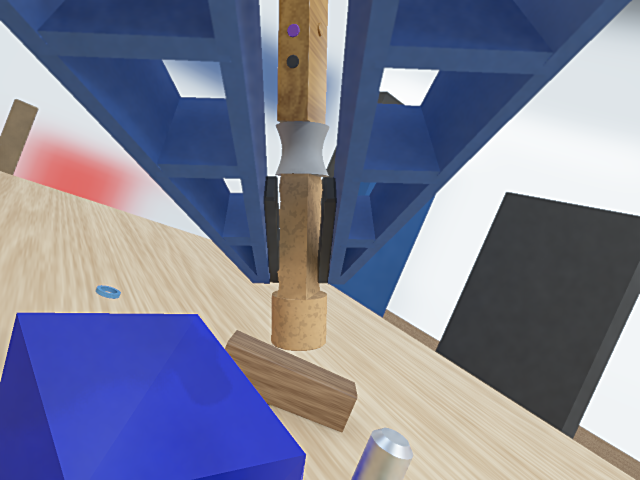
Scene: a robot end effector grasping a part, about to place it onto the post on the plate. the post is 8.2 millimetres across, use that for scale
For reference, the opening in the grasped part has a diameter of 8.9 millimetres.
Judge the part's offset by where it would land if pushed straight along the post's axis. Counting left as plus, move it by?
-25 mm

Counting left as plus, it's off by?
25 mm

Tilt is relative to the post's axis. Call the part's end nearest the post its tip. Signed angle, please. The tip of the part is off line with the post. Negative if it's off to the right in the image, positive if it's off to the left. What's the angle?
-21°

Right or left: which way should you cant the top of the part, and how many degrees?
Right, 21 degrees

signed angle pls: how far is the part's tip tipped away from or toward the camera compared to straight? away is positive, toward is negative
+7°

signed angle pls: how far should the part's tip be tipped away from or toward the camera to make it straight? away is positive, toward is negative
-7°

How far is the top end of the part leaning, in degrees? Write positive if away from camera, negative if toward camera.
-7°

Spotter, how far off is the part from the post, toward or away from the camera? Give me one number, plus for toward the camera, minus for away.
-15 mm

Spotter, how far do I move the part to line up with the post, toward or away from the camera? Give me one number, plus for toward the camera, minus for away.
+15 mm
